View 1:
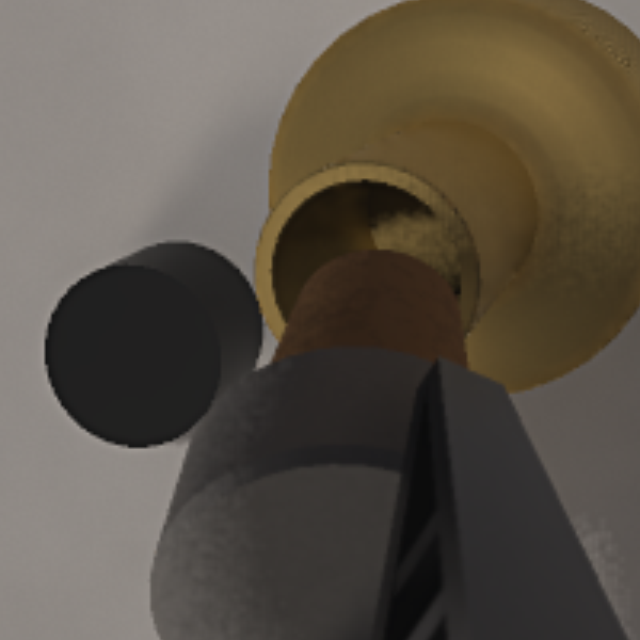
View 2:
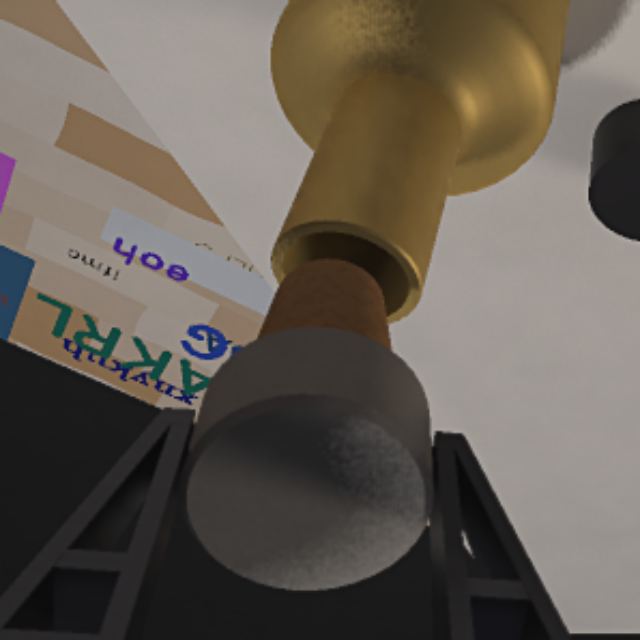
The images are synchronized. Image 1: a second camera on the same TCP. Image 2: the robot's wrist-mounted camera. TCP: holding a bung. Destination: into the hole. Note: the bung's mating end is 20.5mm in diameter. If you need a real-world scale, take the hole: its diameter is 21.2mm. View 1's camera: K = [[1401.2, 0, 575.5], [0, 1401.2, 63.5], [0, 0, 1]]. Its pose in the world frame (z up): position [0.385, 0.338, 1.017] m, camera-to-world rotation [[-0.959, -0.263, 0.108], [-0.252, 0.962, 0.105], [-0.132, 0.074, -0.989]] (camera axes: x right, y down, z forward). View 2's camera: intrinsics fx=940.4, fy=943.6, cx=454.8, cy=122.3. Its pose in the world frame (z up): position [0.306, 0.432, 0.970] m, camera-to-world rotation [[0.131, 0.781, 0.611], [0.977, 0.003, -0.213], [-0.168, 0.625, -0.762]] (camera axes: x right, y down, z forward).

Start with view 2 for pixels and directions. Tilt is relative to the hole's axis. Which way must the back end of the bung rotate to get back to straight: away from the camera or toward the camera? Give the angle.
Away from the camera, 20°
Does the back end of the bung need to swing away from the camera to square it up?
Yes
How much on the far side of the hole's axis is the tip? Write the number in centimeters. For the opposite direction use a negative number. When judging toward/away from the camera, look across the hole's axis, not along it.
-0.46
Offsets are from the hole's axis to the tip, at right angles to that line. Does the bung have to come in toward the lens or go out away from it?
out
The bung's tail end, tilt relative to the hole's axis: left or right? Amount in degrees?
right, 7 deg
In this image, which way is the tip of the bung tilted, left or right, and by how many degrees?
Left, 7 degrees
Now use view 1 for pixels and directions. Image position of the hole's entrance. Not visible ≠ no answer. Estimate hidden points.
(365, 276)
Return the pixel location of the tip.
(378, 321)
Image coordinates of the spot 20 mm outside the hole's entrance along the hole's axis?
(305, 324)
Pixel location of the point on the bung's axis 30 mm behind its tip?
(352, 524)
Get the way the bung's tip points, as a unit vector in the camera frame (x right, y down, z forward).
[-0.06, -0.38, 0.92]
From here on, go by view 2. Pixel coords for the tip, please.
(329, 307)
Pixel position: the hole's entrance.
(345, 278)
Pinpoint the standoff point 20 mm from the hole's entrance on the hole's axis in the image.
(310, 381)
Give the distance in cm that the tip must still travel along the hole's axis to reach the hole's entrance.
0.99 cm
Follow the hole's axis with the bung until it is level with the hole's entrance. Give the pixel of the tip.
(346, 258)
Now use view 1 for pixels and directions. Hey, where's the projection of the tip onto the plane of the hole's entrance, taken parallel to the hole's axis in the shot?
(402, 298)
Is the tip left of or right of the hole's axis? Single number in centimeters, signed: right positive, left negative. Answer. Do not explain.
0.42
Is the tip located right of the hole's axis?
yes
